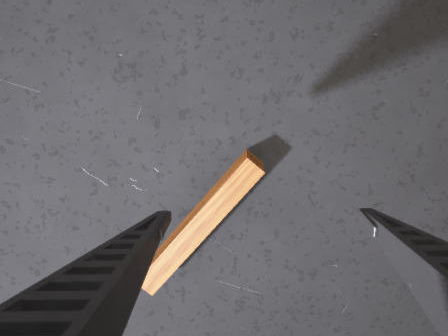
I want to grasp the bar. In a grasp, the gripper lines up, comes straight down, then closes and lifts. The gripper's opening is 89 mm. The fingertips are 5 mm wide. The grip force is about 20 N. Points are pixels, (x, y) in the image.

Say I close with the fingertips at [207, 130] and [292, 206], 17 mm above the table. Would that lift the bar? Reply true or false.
true
